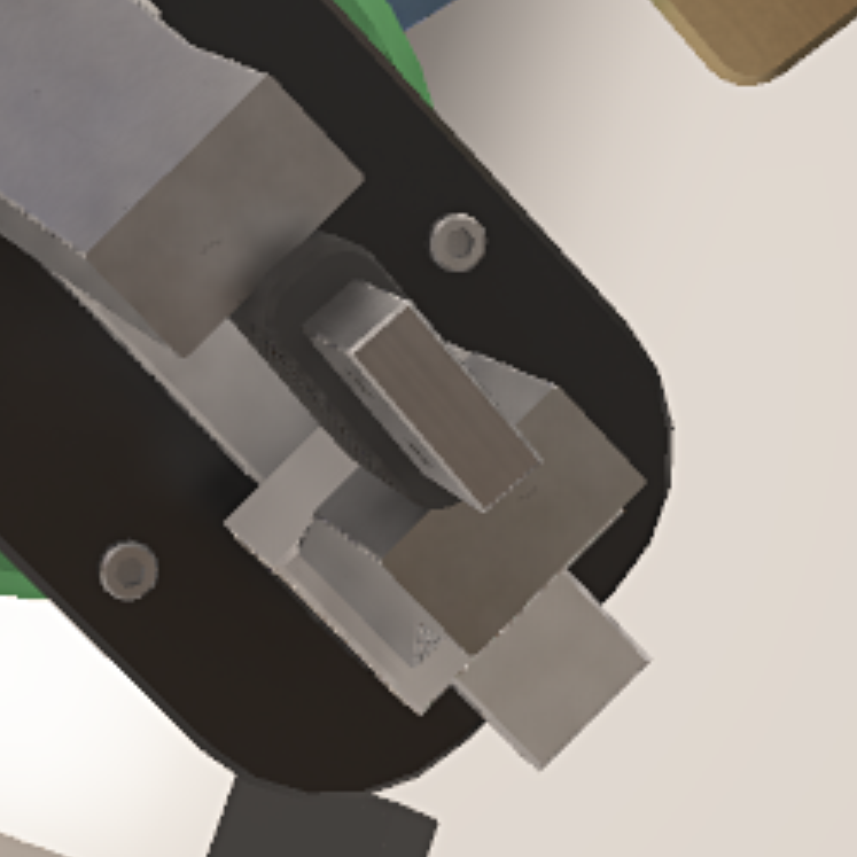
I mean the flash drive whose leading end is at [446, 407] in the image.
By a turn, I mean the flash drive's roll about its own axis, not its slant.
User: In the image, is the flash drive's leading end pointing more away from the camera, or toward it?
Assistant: Toward

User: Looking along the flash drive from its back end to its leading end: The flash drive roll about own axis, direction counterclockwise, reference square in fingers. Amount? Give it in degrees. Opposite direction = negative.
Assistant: 3
